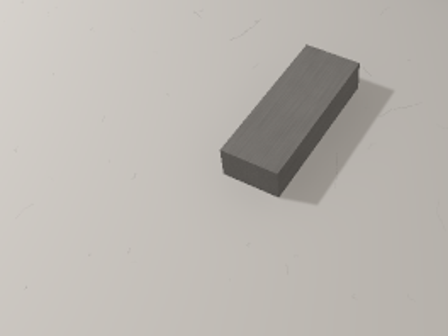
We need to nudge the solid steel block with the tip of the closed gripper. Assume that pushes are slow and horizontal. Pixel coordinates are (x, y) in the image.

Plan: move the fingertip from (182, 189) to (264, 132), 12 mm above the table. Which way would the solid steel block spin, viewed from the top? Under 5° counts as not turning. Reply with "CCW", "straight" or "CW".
straight
